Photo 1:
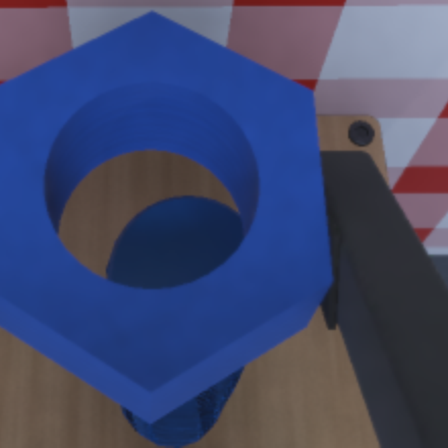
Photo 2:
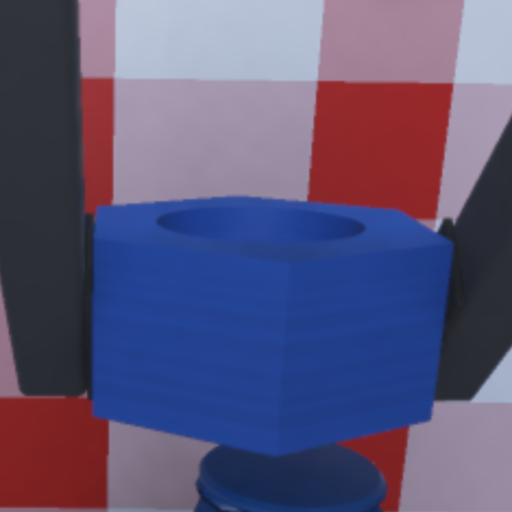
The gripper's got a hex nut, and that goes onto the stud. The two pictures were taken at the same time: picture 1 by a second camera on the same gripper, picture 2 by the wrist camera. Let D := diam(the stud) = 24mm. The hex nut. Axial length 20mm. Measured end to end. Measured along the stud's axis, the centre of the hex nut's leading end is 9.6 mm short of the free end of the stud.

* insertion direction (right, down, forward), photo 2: [-0.02, 0.94, 0.35]

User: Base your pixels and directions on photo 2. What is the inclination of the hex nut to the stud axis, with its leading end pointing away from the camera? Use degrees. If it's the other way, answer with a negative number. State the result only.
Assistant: -1
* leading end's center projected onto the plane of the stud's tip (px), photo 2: [244, 459]

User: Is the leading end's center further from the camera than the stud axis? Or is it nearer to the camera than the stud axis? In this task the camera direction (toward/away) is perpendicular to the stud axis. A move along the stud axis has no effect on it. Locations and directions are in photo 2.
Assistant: further

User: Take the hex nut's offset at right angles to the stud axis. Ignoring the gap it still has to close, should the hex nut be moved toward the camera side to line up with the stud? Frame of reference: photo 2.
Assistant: Yes
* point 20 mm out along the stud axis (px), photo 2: [305, 313]

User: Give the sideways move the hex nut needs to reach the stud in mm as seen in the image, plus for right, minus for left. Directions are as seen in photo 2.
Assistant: +5.9 mm

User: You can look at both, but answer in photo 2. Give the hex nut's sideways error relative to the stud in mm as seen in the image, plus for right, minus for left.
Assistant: -5.9 mm
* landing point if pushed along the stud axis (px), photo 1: [150, 258]
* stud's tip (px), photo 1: [190, 275]
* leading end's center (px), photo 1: [150, 237]
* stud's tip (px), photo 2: [291, 468]

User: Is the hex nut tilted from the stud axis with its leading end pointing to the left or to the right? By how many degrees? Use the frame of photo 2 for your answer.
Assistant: right, 1 deg
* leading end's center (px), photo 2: [249, 388]
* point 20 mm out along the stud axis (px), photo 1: [198, 230]
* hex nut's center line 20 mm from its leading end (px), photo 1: [151, 180]
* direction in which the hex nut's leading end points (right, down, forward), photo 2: [-0.01, 0.94, 0.33]
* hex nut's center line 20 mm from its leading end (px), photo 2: [259, 226]
